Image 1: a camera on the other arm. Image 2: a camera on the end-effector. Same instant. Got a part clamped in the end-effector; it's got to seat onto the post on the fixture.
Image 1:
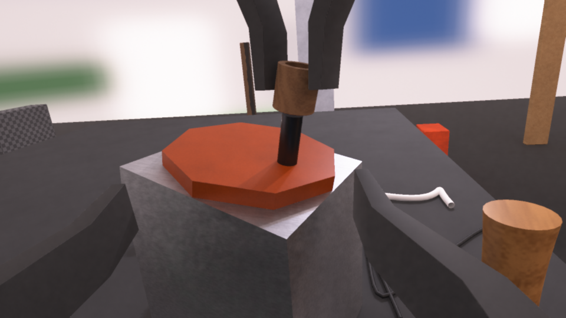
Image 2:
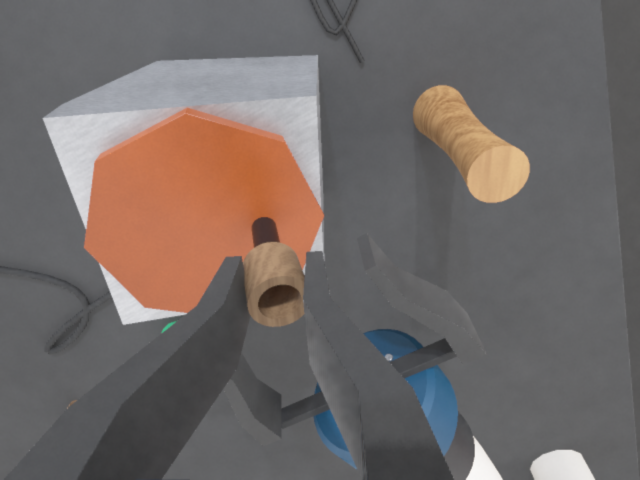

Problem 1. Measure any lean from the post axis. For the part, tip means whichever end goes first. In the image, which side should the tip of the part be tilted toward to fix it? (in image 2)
Right
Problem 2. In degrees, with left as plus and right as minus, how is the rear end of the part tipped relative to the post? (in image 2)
-2.4°
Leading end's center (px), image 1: (293, 109)
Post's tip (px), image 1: (292, 114)
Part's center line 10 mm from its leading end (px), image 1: (296, 87)
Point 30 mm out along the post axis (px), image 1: (300, 46)
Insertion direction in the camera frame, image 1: [-0.10, 0.91, 0.40]
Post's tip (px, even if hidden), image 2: (270, 261)
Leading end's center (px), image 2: (270, 265)
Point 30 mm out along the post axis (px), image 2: (280, 319)
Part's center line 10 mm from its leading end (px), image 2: (275, 283)
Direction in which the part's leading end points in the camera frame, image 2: [-0.26, -0.49, 0.83]
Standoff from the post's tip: 2.5 mm
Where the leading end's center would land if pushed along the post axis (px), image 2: (270, 261)
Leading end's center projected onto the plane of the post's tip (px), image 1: (292, 114)
